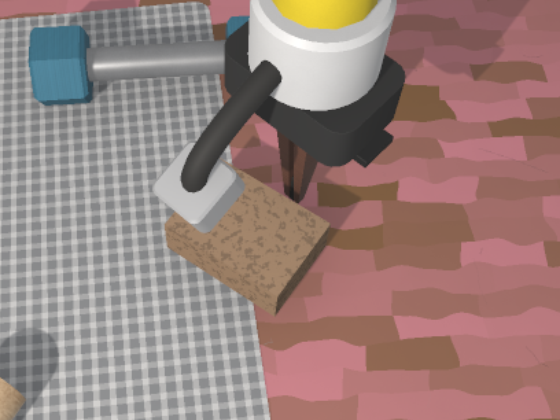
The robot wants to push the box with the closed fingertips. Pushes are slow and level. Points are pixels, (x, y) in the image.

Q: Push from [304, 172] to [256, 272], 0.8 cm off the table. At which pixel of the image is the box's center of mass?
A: [246, 235]

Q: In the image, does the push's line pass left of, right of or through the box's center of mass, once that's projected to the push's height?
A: Right of it

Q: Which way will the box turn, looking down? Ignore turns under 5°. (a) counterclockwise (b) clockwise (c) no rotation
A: b
